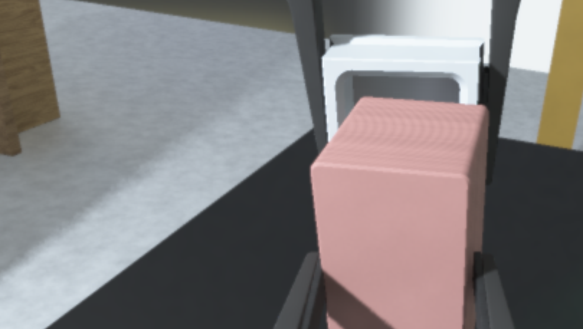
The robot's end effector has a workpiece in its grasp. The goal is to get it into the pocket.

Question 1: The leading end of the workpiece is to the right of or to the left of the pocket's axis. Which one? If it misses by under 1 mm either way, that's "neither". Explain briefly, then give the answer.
Leading end at (423, 211), pocket at (402, 181)
Gap along the axis ≈ 28.3 mm
Pushed straight in, it lands at (430, 166)
Its miss has a component of 24.2 px right
Scale that way ≈ 3.54 px/mm
Offset = 24.2 / 3.54 = 6.8 mm
=> Right
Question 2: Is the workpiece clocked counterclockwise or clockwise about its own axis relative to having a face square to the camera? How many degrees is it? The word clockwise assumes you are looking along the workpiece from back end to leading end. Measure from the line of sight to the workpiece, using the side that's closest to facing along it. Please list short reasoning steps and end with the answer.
Across its leading end, its midline runs from (367, 206) to (481, 216)
Square to the camera, that would run from (369, 191) to (478, 231)
So it's rolled about 17° counterclockwise
=> Counterclockwise, 17°
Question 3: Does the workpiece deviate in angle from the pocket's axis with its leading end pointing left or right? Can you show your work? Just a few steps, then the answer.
Leading end at (423, 211)
30 mm back along its center line: (397, 285)
If it were straight, that would be at (414, 277)
The difference has a component of 15.2 px left
At about 4.92 px/mm, that's 15.2 / 4.92 = 3.1 mm
Its back end leans asin(3.1 / 30) = 6° that way, so its leading end points right
=> Right
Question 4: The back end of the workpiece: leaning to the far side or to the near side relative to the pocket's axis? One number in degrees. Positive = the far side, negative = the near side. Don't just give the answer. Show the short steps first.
If it were straight, the workpiece would be seen about 27° from end-on
It's seen about 32° from end-on
Its back end leans 32 - 27 = 5° to the far side, so its leading end points to the near side
=> +5
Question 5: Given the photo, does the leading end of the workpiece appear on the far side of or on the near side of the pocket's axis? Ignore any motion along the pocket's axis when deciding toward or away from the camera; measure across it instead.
Near side
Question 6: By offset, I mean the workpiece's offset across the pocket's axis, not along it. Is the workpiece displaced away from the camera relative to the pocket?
No
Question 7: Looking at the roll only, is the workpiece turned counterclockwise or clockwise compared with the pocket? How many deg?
0°
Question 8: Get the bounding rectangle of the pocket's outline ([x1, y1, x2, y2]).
[341, 77, 460, 271]
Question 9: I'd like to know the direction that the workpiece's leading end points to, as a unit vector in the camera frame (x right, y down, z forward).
[0.15, -0.55, 0.82]
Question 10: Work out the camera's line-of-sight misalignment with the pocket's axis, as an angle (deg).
24°
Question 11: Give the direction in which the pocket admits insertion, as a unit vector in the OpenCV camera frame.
[0.04, -0.49, 0.87]
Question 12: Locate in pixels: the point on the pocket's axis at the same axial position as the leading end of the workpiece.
(392, 227)
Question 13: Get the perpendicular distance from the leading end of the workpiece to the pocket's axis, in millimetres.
9.1 mm
